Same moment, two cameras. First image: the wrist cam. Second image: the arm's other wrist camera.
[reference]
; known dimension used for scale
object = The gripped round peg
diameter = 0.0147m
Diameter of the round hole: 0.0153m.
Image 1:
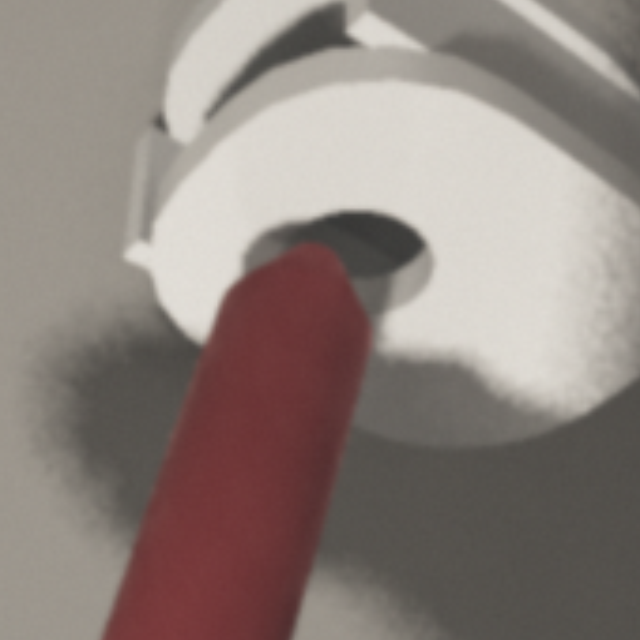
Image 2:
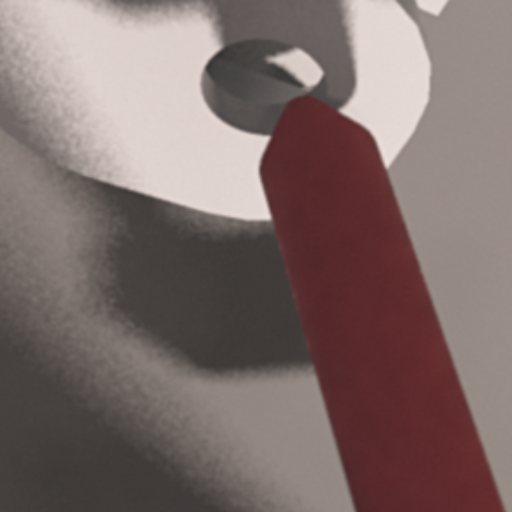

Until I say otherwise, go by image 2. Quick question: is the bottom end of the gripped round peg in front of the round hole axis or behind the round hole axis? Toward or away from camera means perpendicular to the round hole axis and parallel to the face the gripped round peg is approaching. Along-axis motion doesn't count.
behind
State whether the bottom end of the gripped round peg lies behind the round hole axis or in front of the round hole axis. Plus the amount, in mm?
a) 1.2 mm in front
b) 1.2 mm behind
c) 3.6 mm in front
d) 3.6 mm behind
b
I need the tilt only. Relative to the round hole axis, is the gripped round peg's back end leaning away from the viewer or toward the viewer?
toward
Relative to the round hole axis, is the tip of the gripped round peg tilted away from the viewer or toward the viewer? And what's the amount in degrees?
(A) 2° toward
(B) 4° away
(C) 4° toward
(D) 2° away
D
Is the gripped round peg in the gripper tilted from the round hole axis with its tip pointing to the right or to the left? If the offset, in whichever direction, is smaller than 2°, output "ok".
left
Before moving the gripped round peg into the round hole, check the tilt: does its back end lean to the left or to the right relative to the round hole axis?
right
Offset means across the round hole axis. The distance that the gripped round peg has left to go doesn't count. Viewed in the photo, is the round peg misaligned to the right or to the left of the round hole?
Right
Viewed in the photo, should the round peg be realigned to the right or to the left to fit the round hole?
Left
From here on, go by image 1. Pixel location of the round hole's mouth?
(356, 264)
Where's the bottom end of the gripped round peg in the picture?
(314, 261)
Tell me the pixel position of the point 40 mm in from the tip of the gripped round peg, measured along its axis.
(211, 594)
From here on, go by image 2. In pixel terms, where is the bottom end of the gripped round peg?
(302, 111)
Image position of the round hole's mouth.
(264, 89)
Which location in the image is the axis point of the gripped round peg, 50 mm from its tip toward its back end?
(411, 454)
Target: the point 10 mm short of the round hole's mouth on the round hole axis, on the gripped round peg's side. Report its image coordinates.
(265, 152)
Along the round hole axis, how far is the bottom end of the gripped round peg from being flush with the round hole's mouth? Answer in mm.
2.0 mm
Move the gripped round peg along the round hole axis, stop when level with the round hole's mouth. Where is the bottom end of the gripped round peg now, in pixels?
(302, 98)
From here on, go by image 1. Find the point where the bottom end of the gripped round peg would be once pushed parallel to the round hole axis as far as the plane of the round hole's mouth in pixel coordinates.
(314, 247)
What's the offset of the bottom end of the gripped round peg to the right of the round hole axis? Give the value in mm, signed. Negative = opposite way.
-4.1
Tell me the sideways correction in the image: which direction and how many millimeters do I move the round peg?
Right, 4.1 mm
